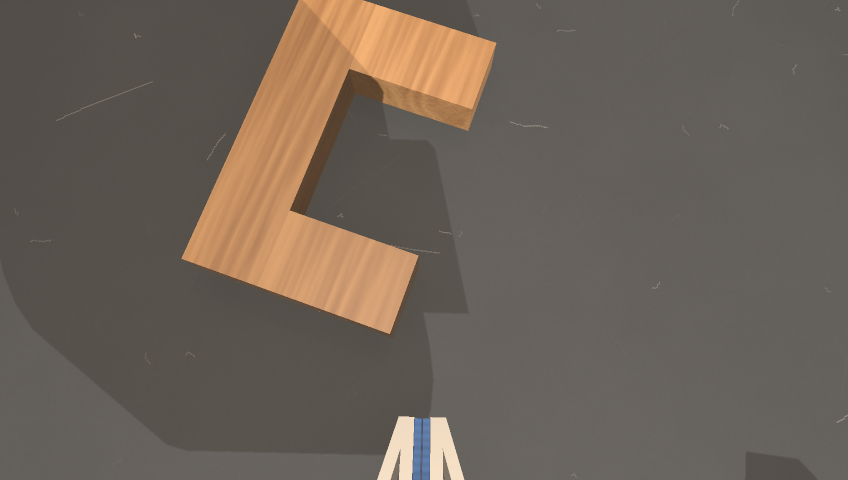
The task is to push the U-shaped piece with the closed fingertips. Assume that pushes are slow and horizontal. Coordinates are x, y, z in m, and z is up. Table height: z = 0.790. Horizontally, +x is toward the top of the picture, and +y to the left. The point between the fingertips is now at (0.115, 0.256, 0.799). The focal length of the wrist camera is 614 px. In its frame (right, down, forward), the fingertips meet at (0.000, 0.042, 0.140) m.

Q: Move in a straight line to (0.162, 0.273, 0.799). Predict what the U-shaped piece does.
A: It slides along with almost no turn.

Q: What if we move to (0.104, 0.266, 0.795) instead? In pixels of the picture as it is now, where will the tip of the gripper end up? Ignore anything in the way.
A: (379, 474)
